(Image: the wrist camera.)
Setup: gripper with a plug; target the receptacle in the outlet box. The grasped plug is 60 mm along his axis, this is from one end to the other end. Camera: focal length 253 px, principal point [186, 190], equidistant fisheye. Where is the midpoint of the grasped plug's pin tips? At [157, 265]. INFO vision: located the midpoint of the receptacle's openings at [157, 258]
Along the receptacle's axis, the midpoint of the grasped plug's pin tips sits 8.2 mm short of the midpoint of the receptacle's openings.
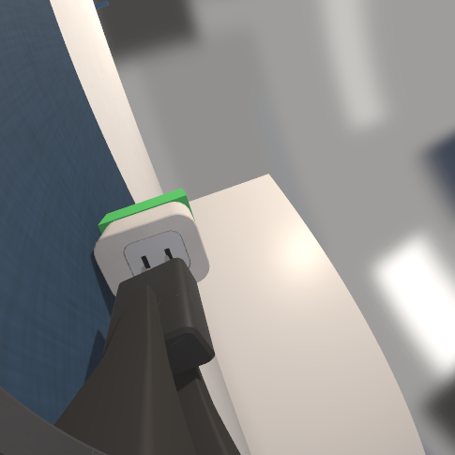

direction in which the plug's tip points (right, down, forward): [-0.10, -0.22, 0.97]
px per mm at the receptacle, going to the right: 1.9
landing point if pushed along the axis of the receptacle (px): [157, 258]

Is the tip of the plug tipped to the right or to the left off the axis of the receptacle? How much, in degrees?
left, 0.1 deg

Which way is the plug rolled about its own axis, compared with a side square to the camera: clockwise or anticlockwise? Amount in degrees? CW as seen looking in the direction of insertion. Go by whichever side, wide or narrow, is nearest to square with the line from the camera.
anticlockwise, 29.8 deg

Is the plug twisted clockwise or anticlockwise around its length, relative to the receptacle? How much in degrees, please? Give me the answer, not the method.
anticlockwise, 8.7 deg

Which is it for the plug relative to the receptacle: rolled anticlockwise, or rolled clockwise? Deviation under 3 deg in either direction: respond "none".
anticlockwise
